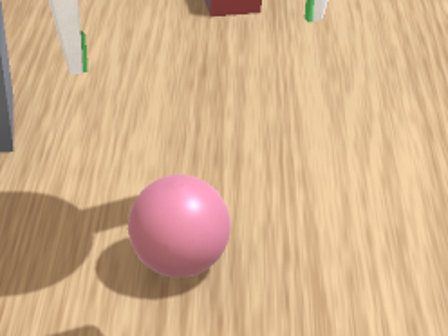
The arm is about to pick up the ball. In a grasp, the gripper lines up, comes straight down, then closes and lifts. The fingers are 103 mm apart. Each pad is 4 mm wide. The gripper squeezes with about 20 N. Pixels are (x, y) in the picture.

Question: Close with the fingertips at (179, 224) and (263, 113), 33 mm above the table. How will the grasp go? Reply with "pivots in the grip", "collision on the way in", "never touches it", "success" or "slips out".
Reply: collision on the way in
